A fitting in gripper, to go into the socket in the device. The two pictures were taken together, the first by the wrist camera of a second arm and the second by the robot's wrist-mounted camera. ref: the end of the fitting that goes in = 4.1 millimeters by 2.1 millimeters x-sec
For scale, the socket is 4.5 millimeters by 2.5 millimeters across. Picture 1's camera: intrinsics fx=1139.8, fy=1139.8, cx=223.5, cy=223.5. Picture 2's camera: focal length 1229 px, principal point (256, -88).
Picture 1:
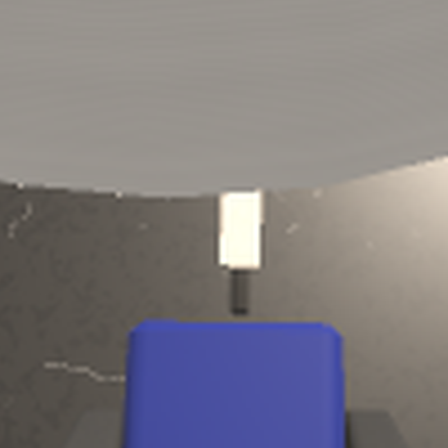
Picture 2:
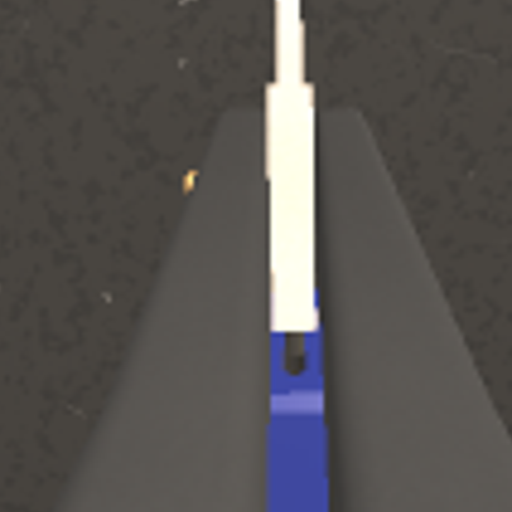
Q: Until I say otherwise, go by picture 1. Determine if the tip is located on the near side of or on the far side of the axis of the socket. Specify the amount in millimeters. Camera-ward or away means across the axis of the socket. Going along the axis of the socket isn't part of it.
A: 0 mm

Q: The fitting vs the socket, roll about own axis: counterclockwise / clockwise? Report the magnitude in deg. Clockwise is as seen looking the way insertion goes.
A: Hard to tell from this view: probably between 22 degrees clockwise and 18 degrees counterclockwise. A closer look or another angle would help.

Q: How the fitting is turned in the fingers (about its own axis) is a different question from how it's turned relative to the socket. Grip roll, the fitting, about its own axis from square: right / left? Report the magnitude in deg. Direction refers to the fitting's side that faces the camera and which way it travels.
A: Can't tell exactly from this view: somewhere between 22 degrees left and 19 degrees right. A closer look or another angle would help.

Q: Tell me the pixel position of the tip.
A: (239, 312)

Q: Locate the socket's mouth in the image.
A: (238, 330)

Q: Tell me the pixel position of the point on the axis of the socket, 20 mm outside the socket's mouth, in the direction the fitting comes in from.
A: (242, 161)

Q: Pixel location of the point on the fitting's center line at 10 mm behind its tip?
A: (241, 226)

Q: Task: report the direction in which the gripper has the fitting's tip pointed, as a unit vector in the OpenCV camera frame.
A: [-0.03, 0.96, -0.28]

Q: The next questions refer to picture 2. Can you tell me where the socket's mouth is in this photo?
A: (294, 359)

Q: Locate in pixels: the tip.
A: (294, 343)

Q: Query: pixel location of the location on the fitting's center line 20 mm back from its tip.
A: (291, 187)

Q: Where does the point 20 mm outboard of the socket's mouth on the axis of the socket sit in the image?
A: (291, 204)

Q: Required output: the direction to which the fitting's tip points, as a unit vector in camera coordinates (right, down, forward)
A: [0.03, 0.92, 0.39]

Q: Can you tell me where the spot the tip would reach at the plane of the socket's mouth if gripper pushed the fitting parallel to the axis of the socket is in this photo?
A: (294, 359)

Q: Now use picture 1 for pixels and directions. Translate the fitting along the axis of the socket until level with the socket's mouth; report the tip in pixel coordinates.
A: (238, 330)
